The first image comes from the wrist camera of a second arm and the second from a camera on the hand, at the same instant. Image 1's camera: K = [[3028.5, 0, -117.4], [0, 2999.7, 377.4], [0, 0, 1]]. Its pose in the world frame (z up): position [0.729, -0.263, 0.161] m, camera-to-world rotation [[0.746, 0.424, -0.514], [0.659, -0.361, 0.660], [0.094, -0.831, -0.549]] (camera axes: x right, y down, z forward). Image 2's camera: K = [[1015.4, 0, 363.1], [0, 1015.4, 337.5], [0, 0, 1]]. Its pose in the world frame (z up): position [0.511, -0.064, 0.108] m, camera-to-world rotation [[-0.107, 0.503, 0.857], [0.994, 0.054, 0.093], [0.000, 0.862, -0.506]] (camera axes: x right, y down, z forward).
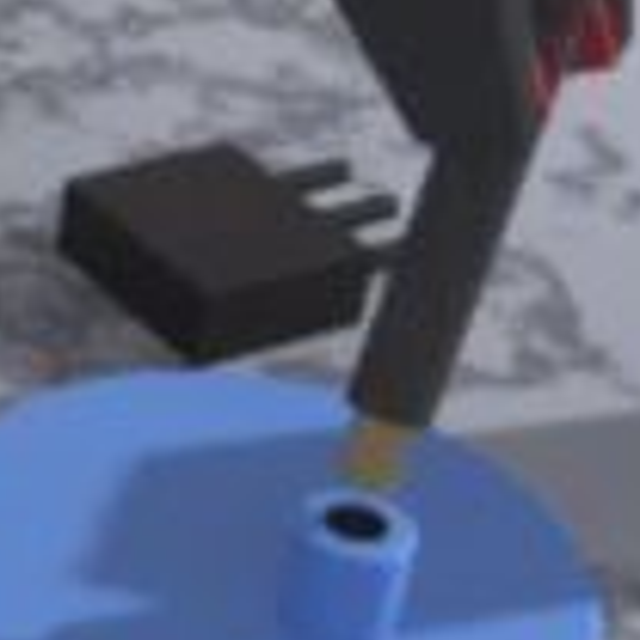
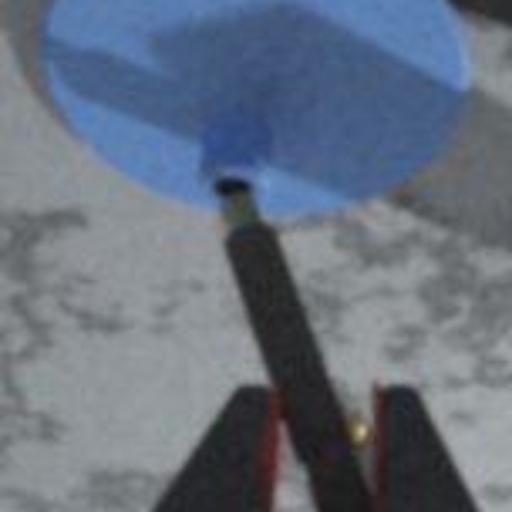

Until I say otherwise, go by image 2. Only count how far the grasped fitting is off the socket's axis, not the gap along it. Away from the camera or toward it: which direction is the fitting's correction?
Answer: Away from the camera.
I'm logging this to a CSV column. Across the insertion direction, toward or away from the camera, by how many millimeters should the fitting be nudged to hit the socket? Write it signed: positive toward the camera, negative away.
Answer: -0.9
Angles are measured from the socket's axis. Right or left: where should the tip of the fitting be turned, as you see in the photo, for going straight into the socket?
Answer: right
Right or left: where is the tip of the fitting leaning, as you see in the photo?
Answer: left
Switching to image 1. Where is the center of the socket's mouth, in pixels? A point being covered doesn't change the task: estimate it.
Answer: [356, 522]
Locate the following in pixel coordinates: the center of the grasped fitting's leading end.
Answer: [360, 484]
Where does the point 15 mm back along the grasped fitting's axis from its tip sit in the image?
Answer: [419, 324]
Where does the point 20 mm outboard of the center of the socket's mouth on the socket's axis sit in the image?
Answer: [400, 327]
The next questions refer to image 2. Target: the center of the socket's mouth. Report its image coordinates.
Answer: [232, 189]
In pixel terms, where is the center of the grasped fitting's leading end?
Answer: [237, 203]
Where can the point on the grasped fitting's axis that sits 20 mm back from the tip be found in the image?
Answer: [276, 314]
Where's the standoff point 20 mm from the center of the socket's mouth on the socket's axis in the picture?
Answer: [223, 303]
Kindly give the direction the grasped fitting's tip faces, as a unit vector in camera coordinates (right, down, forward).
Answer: [-0.33, -0.82, 0.47]
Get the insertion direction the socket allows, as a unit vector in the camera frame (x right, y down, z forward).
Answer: [0.00, -0.86, 0.51]
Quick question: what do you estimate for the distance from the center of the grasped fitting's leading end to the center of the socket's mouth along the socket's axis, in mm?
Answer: 3.2
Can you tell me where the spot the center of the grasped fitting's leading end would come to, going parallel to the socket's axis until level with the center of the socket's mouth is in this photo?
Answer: [238, 186]
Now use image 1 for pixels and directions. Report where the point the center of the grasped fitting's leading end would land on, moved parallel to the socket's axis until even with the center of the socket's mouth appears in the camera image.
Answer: [353, 514]
